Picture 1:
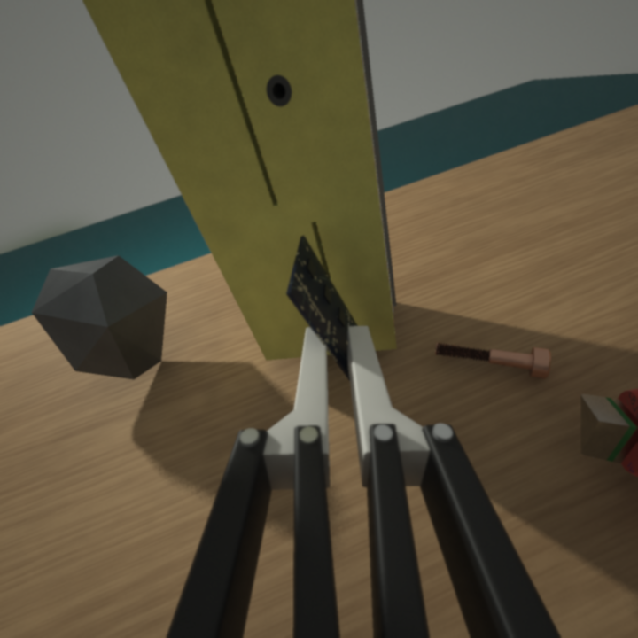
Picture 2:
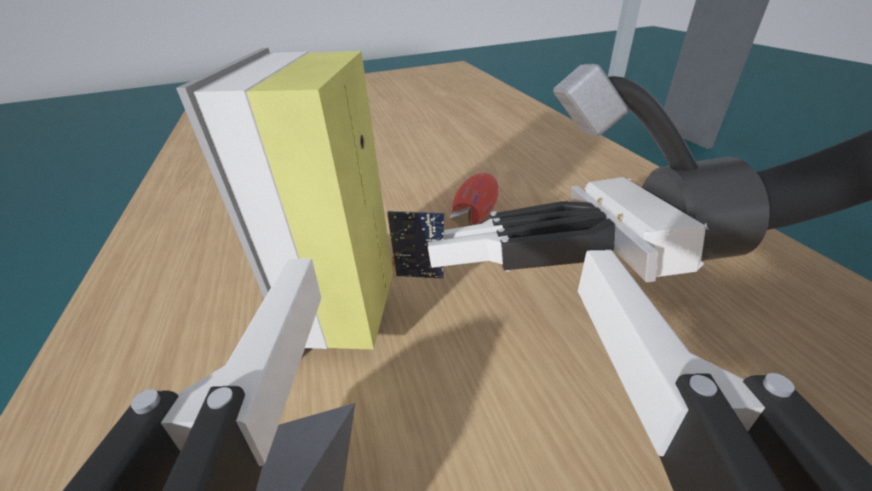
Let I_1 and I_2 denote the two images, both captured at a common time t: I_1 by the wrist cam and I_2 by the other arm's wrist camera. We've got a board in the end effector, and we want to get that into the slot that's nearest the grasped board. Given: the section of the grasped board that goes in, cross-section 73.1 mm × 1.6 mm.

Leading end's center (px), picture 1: (340, 299)
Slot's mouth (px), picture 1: (332, 291)
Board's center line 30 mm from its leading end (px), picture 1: (338, 346)
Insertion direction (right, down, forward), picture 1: [0.10, -0.64, 0.76]
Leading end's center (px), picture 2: (392, 246)
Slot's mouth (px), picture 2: (379, 251)
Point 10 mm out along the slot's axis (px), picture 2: (393, 251)
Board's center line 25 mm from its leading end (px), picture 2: (426, 248)
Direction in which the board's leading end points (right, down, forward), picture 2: [-1.00, -0.04, 0.05]
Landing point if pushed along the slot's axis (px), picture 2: (381, 246)
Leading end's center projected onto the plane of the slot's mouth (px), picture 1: (341, 288)
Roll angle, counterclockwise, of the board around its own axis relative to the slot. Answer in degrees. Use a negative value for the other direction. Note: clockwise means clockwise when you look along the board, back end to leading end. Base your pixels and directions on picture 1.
+13.4
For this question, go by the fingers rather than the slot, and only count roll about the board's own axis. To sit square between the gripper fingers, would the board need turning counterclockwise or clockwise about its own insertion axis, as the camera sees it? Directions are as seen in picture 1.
Clockwise
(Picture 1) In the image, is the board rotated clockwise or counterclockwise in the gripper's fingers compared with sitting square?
counterclockwise
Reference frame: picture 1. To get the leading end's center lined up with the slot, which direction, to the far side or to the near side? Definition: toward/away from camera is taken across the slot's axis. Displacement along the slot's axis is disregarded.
Far side
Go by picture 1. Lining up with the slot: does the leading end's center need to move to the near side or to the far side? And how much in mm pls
Far side, 2.3 mm
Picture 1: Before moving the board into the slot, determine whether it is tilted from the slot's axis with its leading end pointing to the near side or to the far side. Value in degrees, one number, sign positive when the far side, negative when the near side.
-2.5
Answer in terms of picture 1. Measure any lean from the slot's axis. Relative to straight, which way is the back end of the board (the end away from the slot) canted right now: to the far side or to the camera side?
Far side
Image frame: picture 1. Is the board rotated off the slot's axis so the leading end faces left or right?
Left
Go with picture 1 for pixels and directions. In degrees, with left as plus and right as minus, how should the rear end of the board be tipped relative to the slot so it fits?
+1.9°
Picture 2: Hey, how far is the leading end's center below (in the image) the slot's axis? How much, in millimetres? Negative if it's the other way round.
-3.7
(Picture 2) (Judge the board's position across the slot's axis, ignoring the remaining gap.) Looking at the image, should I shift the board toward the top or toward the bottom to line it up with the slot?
Shift it toward the bottom of the image.
